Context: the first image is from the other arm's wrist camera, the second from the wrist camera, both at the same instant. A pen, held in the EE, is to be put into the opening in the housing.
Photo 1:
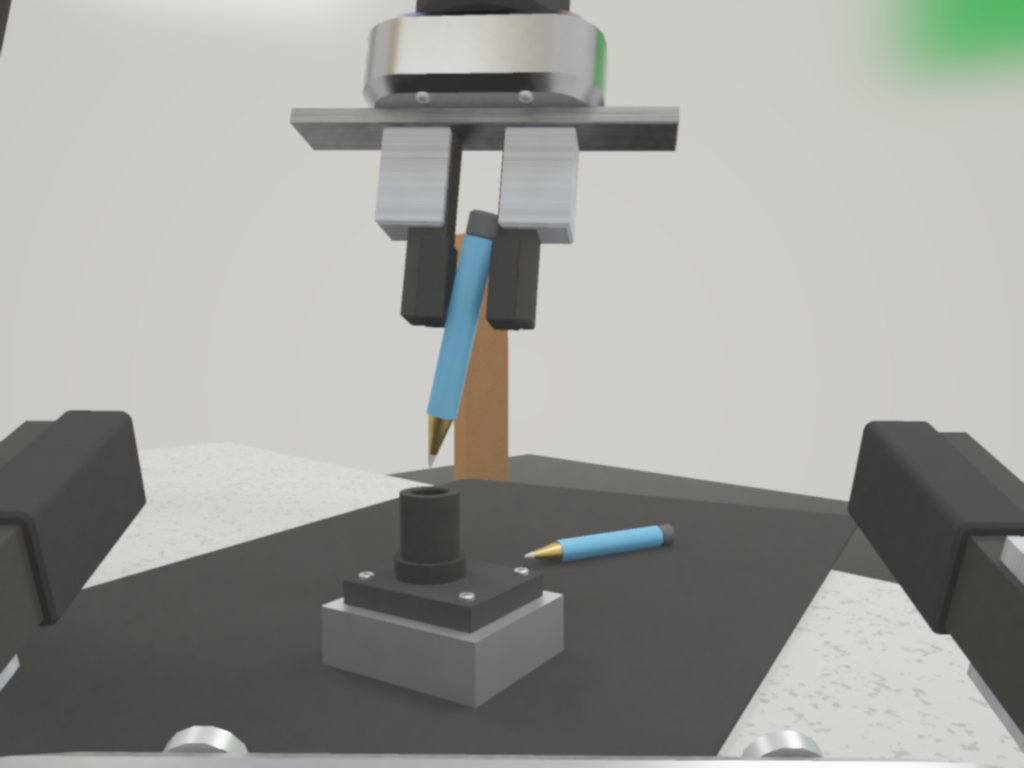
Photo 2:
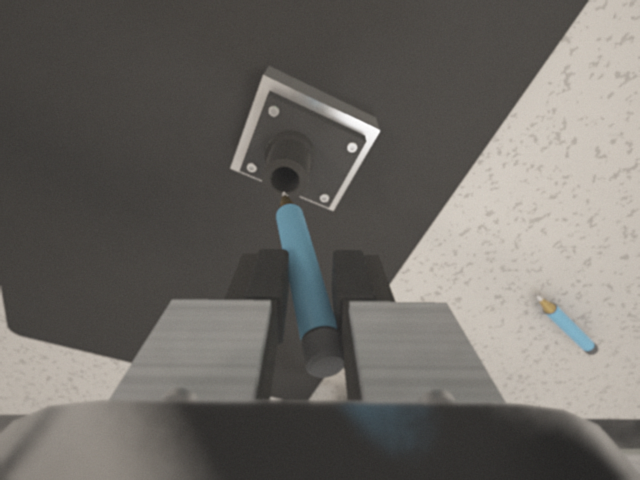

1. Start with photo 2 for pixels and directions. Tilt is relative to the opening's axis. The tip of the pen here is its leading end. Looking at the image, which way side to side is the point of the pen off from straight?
Left
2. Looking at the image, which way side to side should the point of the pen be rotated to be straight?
Right
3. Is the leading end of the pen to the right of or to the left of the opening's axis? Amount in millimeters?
right, 1 mm
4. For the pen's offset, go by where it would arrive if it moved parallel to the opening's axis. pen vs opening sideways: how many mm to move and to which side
1 mm, left
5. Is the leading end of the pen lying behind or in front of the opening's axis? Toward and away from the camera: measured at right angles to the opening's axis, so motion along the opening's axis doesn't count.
behind
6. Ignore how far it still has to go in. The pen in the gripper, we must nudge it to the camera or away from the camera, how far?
To the camera, 1 mm.
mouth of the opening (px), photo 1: x=429, y=491
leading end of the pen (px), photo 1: x=429, y=467
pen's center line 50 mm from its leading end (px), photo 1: x=461, y=323
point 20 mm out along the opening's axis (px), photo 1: x=429, y=433
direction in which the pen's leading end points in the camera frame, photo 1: [-0.22, 0.97, 0.10]
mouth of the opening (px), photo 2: x=284, y=180
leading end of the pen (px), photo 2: x=283, y=193
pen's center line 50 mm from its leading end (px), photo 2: x=302, y=268
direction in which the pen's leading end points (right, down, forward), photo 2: [-0.19, -0.58, 0.79]
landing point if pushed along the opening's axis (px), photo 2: x=285, y=183
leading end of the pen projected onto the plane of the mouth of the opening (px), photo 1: x=430, y=492
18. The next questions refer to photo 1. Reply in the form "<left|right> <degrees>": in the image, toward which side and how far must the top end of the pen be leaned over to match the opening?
left 13
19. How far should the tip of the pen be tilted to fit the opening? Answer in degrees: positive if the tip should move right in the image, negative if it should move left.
+13°
